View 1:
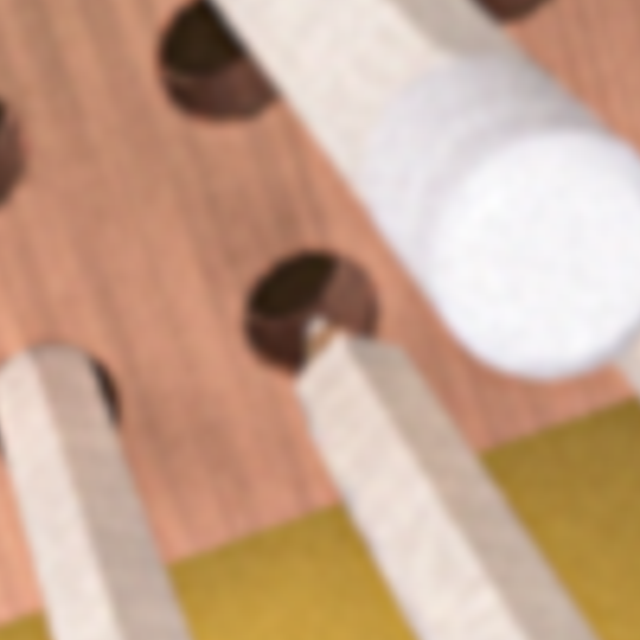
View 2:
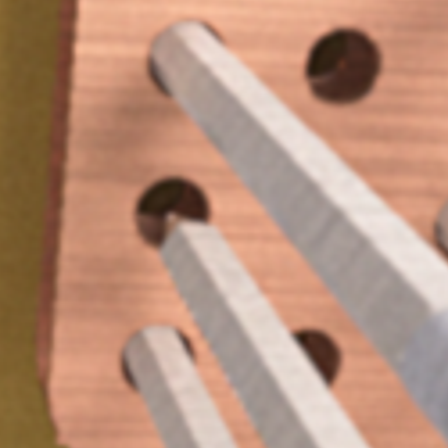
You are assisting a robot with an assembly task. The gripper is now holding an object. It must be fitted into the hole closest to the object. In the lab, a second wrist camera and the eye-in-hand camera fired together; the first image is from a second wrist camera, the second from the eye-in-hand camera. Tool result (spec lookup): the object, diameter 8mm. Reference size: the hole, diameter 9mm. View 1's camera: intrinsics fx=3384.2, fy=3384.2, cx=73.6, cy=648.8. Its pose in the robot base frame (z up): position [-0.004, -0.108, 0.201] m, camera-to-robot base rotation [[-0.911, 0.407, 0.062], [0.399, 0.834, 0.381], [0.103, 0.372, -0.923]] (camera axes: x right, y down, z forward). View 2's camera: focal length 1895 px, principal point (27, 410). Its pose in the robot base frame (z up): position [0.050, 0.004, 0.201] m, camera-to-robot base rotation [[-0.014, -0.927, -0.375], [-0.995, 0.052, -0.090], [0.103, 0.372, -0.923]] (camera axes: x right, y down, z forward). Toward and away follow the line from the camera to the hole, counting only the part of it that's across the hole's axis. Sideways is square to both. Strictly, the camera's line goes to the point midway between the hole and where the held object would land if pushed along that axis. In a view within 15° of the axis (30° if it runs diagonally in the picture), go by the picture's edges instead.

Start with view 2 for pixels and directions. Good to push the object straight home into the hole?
Yes. It's lined up and straight, so guide it straight in.
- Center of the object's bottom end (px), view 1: (317, 327)
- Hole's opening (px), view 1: (311, 316)
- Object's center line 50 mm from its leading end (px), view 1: (479, 598)
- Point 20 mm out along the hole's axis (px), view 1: (366, 409)
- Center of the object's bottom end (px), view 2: (170, 218)
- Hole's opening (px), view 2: (172, 215)
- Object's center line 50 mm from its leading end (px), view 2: (263, 366)
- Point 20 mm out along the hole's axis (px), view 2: (204, 265)
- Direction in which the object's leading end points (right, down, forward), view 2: [-0.10, -0.37, 0.92]
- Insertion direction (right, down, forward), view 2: [-0.10, -0.37, 0.92]
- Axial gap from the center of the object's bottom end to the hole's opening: 1.3 mm
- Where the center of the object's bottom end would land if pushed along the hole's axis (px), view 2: (169, 215)
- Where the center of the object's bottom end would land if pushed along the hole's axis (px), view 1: (314, 322)
